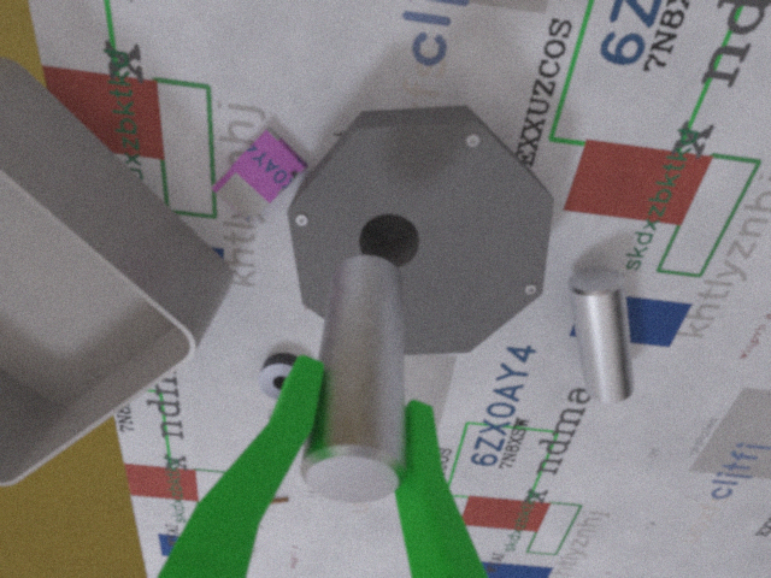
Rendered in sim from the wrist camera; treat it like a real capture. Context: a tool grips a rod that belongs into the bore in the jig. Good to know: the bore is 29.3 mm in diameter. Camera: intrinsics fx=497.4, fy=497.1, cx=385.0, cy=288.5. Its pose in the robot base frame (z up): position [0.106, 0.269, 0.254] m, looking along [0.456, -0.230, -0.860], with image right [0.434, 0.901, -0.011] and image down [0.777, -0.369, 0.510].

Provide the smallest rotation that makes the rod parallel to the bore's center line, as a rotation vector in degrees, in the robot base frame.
[-5, -9, 0]

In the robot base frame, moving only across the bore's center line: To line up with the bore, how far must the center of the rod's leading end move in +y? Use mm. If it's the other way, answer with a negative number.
5.6

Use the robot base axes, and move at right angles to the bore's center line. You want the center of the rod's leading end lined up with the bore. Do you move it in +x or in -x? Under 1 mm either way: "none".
+x

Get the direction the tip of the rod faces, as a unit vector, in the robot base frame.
[-0.15, 0.09, -0.98]

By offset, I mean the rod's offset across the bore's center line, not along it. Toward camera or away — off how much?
4.2 mm toward the camera.

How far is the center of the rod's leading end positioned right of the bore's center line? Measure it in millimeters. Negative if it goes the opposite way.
-8.6

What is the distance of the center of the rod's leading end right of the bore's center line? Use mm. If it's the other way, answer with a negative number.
-8.6

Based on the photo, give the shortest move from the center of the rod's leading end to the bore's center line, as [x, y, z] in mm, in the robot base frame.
[7.8, 5.6, 0.0]

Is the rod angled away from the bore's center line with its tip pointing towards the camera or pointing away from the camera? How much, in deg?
towards, 10.0°

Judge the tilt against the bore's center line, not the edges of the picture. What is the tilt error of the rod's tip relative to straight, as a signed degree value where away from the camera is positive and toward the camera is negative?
-10.0°

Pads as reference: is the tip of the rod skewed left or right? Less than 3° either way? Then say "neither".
left

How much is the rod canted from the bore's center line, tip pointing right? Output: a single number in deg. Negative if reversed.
0.2

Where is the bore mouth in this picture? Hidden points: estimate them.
(389, 242)

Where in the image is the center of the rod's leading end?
(367, 281)

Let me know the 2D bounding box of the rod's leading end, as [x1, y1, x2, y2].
[336, 256, 398, 304]

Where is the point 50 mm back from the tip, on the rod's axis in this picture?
(359, 380)

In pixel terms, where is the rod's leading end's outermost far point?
(367, 304)

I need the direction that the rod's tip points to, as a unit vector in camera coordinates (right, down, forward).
[0.02, -0.65, 0.76]

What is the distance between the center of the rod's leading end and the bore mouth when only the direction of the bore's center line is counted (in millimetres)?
46.1 mm
